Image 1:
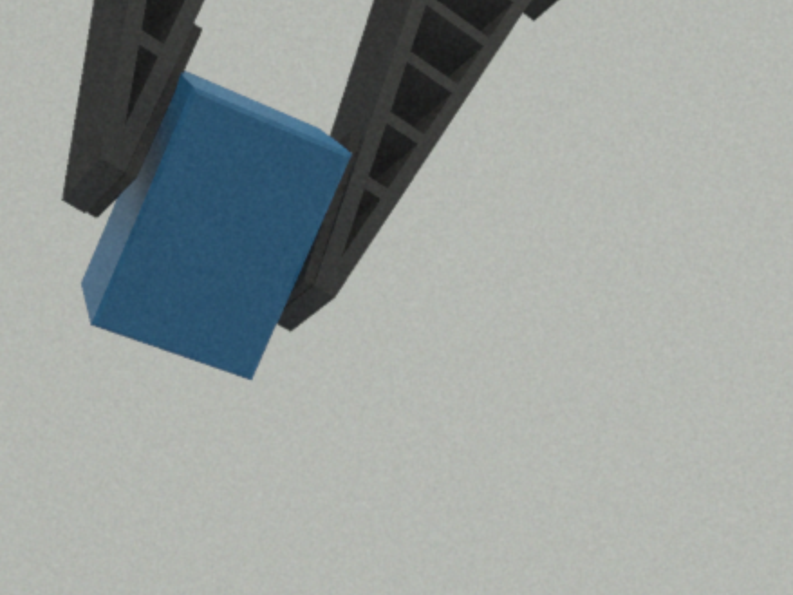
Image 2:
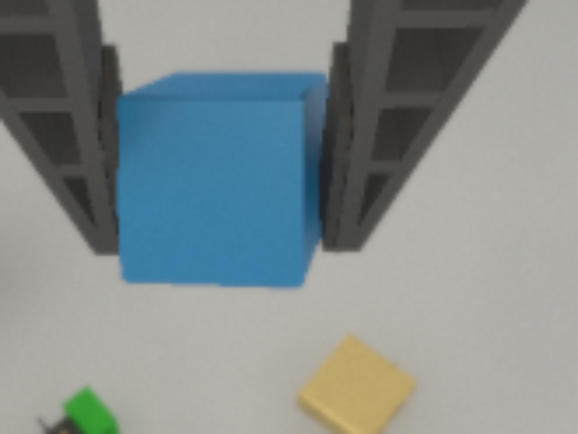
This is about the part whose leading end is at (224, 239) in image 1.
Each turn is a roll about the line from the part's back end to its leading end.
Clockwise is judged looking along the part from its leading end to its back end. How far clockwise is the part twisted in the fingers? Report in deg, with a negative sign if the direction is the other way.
-10
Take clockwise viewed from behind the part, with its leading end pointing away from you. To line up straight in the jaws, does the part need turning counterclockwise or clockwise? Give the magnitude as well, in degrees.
Counterclockwise, 10°
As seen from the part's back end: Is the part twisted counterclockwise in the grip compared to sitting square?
No
